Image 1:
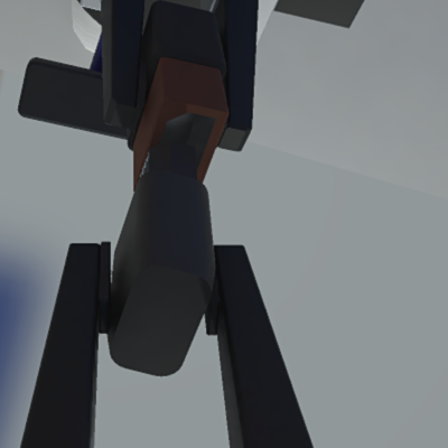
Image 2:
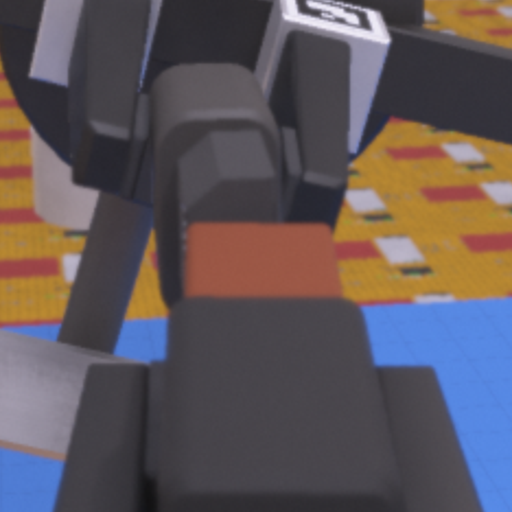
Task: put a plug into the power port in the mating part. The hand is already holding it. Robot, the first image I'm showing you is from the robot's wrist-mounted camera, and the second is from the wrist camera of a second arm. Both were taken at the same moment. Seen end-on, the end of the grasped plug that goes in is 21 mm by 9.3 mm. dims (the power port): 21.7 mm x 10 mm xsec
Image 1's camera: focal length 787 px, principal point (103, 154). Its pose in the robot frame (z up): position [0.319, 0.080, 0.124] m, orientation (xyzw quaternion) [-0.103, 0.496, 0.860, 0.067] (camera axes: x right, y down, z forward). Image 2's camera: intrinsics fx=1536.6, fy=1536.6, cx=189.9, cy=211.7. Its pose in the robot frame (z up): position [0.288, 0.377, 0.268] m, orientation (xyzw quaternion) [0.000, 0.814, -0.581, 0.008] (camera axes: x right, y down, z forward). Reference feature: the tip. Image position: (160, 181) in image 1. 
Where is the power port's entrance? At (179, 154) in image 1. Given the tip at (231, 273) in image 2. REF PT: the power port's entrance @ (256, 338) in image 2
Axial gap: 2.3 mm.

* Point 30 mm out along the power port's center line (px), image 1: (187, 243)
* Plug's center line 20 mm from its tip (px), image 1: (159, 231)
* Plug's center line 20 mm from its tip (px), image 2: (218, 213)
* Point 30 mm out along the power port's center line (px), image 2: (248, 223)
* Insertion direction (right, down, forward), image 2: [-0.01, 0.39, -0.92]
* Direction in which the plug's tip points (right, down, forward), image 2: [0.05, 0.31, -0.95]
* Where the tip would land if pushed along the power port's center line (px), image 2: (231, 282)
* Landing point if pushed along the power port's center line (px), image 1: (160, 175)
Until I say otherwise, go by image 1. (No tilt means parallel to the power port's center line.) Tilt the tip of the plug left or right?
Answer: Left
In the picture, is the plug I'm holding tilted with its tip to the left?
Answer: No
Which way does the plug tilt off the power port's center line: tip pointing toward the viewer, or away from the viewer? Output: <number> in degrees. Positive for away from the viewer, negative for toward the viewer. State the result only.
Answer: +5.7
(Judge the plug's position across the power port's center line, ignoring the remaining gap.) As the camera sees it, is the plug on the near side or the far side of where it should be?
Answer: the far side
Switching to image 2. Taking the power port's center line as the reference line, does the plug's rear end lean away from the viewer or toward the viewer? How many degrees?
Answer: Away, 4.7°
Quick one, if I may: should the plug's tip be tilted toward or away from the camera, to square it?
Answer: Away
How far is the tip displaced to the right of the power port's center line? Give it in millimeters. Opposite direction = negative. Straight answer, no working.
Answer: -2.3
